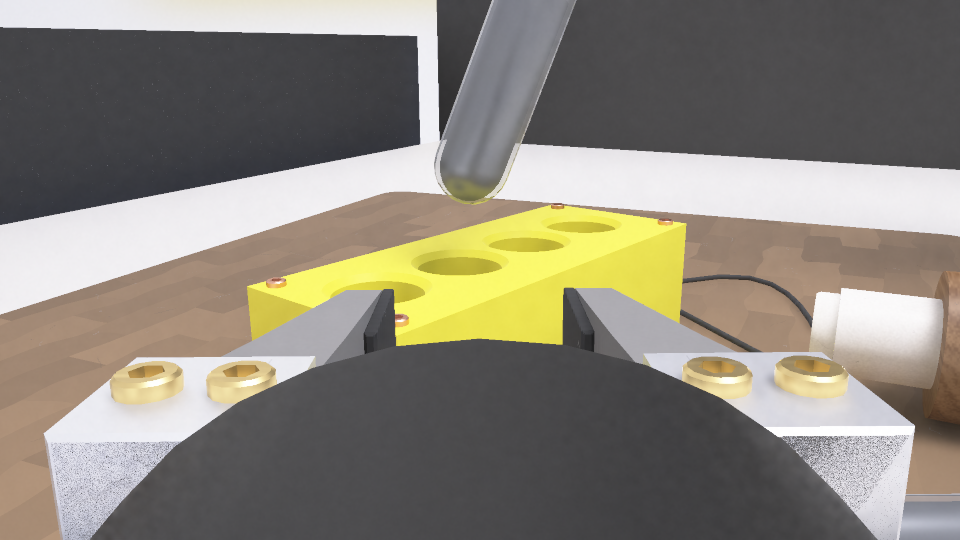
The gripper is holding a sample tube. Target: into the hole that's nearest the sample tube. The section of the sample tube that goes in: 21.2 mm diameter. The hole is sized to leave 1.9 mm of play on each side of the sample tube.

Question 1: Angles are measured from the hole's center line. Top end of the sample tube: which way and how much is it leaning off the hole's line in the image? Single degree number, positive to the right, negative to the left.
21°
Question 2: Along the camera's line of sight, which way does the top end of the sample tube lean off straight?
Away from the camera
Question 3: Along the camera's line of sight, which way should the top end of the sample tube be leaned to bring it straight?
Toward the camera
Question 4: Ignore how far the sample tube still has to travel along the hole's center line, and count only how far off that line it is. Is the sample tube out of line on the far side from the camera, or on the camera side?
On the camera side, 5.5 mm.
